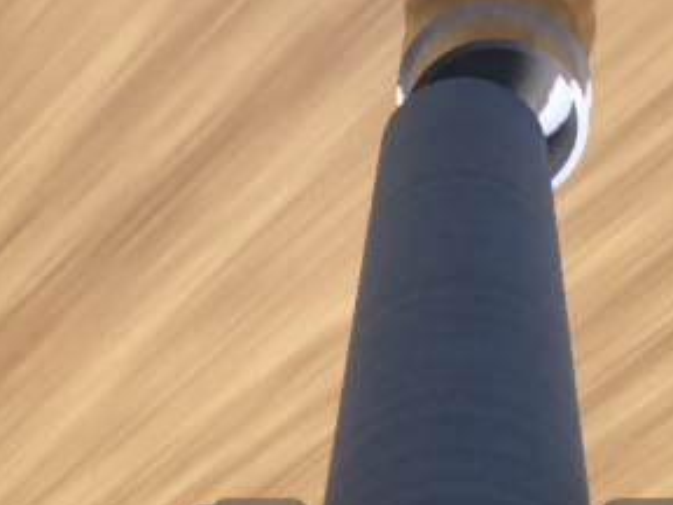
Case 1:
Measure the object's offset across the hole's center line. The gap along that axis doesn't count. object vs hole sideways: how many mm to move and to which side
5.6 mm, right

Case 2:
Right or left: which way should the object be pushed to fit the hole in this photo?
It should be pushed to the right.

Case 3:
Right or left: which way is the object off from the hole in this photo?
It's off to the left.

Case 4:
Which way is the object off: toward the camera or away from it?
Away from the camera, 2.0 mm.
